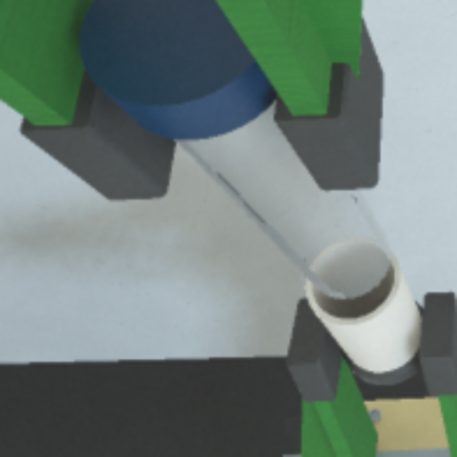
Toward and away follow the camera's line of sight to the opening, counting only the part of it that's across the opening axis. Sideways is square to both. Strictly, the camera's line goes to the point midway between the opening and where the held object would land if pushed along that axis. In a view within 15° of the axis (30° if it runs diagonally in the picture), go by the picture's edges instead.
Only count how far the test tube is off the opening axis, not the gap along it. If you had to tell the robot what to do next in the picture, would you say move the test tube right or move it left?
I'd say move it left.
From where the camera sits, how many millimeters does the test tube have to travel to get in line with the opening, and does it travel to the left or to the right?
1 mm, to the left
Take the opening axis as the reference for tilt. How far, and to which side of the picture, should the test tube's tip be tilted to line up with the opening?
3° to the left
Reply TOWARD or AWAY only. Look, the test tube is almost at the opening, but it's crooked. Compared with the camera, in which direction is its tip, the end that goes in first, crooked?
AWAY
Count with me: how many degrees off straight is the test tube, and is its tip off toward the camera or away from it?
3 degrees, away from the camera.
